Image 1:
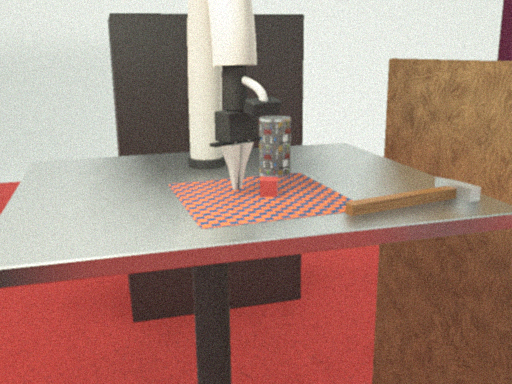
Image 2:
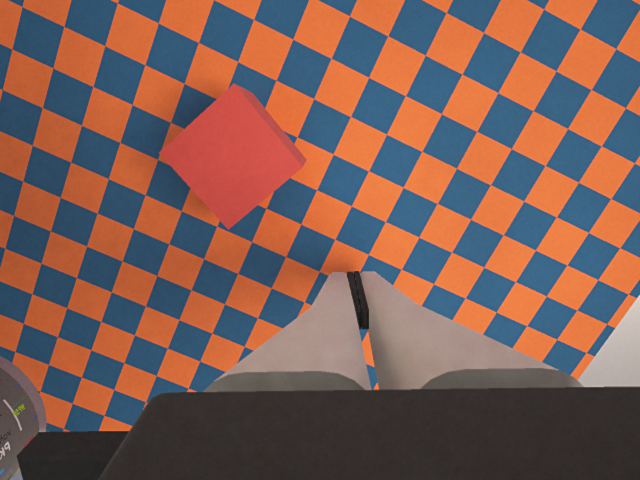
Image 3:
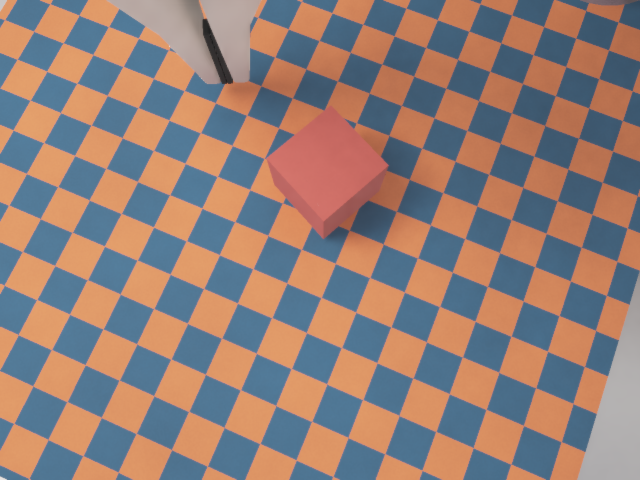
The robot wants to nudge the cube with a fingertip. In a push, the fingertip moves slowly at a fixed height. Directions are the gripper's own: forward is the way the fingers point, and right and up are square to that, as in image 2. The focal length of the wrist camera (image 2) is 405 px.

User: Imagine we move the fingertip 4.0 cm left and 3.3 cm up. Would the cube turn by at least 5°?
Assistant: Yes

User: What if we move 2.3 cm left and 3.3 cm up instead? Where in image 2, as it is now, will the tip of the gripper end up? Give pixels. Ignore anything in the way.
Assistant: (289, 193)
